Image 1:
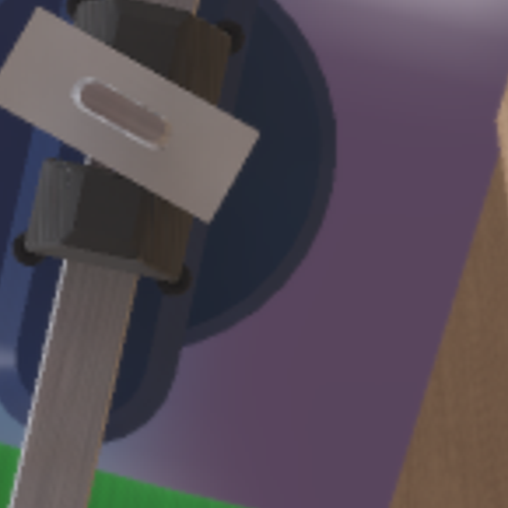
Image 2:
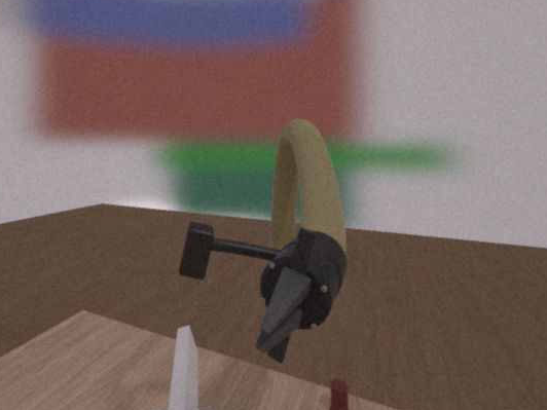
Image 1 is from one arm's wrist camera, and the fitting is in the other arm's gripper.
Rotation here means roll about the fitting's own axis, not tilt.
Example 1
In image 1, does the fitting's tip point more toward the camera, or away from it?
Toward
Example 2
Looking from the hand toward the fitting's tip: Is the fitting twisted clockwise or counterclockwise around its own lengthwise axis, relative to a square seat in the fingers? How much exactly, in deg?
Counterclockwise, 17 deg
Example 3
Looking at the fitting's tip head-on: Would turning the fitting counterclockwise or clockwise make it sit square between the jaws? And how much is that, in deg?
Counterclockwise, 17 deg
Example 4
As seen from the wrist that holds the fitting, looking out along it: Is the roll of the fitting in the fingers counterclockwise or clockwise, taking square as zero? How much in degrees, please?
Counterclockwise, 17 deg
